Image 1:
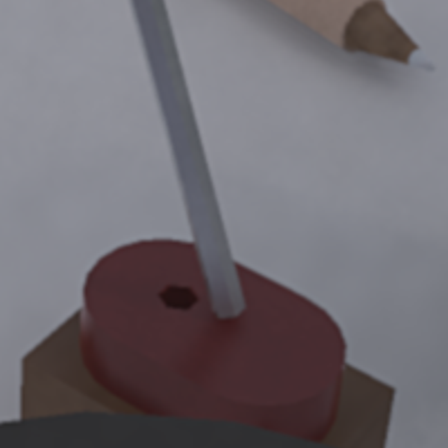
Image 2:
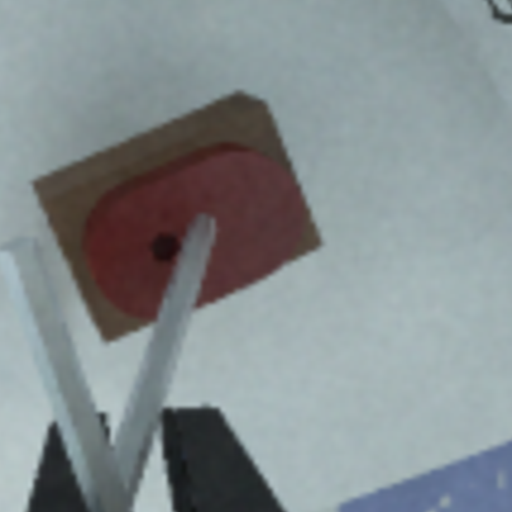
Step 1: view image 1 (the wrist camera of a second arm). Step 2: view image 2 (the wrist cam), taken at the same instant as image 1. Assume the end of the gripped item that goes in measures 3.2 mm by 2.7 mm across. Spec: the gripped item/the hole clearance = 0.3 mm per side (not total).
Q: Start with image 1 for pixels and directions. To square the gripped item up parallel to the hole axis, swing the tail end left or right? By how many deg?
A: 18° right
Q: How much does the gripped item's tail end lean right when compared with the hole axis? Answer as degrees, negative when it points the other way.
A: -18
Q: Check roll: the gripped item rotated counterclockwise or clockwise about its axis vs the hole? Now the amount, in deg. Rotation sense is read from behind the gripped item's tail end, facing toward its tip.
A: 4° clockwise
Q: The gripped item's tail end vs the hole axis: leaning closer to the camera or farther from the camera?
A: farther
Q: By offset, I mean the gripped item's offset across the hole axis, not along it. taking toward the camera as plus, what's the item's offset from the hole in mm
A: +1.8 mm
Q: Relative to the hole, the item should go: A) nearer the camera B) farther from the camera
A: B
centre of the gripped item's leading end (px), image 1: [229, 310]
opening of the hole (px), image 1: [178, 296]
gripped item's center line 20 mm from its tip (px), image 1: [179, 123]
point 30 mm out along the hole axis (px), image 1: [201, 35]
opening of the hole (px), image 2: [165, 248]
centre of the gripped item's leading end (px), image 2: [204, 224]
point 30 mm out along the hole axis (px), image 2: [224, 312]
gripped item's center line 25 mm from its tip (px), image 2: [177, 308]
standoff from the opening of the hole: 0.6 mm
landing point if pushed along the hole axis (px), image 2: [202, 223]
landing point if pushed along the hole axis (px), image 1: [229, 315]
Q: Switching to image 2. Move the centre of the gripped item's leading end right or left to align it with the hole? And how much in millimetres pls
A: 4.3 mm left
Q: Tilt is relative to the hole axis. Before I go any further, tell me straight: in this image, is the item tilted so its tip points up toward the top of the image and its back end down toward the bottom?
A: Yes
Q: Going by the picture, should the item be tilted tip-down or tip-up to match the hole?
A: tip-down
